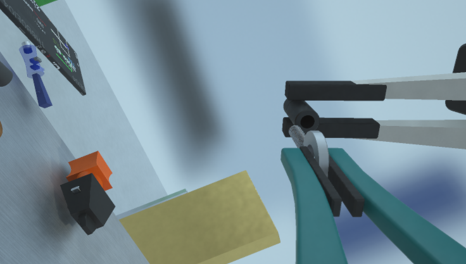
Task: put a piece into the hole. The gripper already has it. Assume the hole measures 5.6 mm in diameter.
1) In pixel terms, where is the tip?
(294, 130)
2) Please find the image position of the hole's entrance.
(307, 121)
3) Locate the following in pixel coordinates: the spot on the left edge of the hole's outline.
(300, 121)
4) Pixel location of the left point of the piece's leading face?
(288, 130)
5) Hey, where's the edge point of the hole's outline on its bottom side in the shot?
(306, 128)
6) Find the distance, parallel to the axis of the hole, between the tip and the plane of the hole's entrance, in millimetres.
0.7 mm
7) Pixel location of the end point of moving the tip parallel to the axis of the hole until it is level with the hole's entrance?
(294, 130)
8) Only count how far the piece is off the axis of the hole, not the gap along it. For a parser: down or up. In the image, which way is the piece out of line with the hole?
down
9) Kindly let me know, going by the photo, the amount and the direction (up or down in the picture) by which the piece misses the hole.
Down, 3.6 mm
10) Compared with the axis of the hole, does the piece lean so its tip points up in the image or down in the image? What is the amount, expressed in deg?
0°
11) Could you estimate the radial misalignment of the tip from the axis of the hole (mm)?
6.0 mm
